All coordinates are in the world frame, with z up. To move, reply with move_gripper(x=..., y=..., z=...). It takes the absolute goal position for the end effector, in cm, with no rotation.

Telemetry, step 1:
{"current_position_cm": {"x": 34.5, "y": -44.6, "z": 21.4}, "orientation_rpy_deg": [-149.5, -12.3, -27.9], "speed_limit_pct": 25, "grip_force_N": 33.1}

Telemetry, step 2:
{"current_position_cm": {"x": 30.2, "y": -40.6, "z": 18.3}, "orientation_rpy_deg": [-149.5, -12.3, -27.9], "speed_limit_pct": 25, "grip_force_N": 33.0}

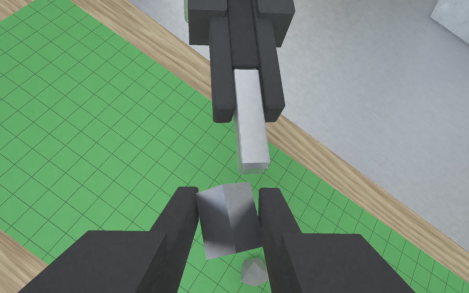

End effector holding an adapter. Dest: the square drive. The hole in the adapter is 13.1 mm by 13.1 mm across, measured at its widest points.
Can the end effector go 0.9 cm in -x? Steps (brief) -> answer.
Now at {"x": 30.2, "y": -40.6, "z": 18.3}
Move by {"x": -0.9, "y": 0.0, "z": 0.0}
x: 30.2 - 0.9 = 29.3
y: -40.6 + 0.0 = -40.6
z: 18.3 + 0.0 = 18.3
Answer: move_gripper(x=29.3, y=-40.6, z=18.3)
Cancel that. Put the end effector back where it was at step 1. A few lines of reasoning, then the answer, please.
Now at {"x": 30.2, "y": -40.6, "z": 18.3}
Move by {"x": 4.3, "y": -4.0, "z": 3.1}
x: 30.2 + 4.3 = 34.5
y: -40.6 - 4.0 = -44.6
z: 18.3 + 3.1 = 21.4
Answer: move_gripper(x=34.5, y=-44.6, z=21.4)
